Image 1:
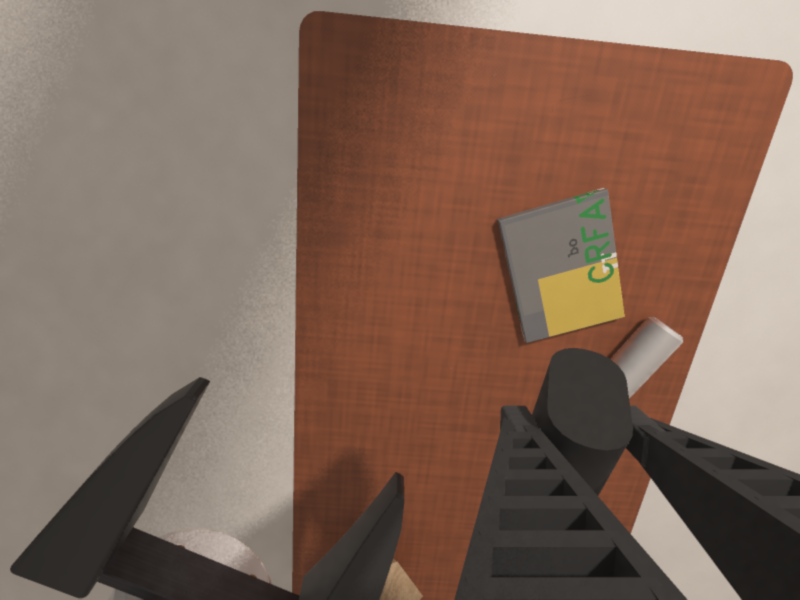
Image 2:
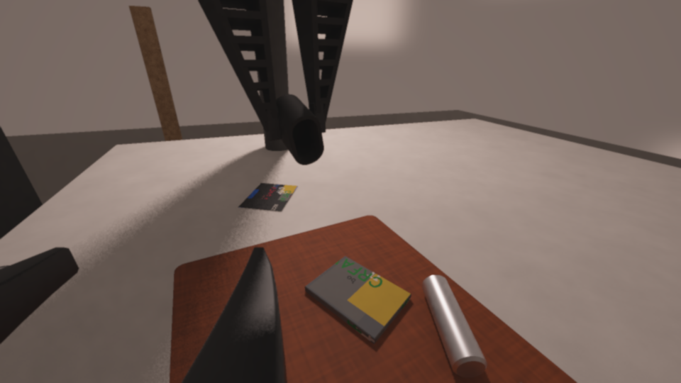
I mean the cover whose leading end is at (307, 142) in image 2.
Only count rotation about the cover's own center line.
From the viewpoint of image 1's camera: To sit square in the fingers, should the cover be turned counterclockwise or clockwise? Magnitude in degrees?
17 degrees counterclockwise
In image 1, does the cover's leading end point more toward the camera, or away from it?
Away
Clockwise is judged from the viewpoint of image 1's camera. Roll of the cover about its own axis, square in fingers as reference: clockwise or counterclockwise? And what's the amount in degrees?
17 degrees clockwise
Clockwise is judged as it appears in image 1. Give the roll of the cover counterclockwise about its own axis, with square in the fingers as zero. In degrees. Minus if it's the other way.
-17
